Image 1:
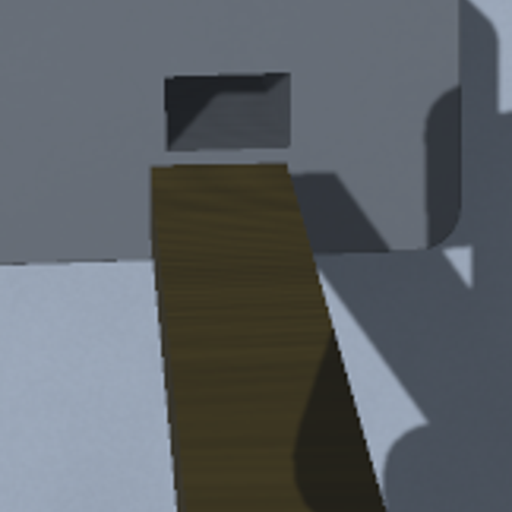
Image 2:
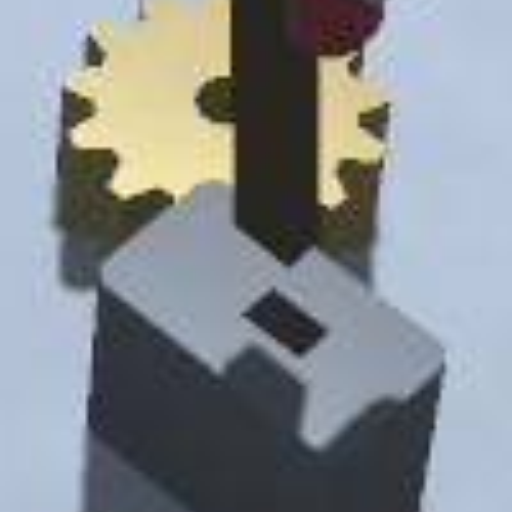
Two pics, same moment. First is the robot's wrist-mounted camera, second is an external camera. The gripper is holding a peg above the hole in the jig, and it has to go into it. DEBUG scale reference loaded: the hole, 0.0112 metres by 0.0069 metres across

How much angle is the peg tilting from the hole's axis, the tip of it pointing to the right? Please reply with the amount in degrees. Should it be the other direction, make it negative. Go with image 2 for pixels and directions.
+4
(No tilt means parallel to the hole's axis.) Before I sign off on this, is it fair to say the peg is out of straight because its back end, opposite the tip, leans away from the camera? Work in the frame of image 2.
No
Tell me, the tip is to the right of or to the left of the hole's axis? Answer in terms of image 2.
Left
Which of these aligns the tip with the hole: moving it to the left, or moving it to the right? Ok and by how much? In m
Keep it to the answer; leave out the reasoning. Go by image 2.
Right, 0.0029 m
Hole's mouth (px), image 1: (227, 112)
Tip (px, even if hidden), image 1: (217, 198)
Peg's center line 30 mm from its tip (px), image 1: (257, 414)
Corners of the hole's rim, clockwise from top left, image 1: (164, 76), (290, 72), (291, 147), (166, 152)
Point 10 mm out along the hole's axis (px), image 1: (238, 145)
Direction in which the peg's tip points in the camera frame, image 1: [-0.01, -0.29, 0.96]
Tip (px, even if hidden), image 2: (276, 235)
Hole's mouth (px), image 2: (285, 323)
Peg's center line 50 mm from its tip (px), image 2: (275, 24)
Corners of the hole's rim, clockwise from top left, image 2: (240, 314), (272, 287), (331, 332), (299, 359)
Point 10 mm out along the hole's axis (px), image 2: (291, 279)
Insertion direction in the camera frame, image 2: [-0.03, 0.71, 0.71]
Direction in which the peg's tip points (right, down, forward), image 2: [0.06, 0.64, 0.76]
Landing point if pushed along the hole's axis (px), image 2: (266, 318)
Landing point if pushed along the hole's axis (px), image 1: (200, 129)
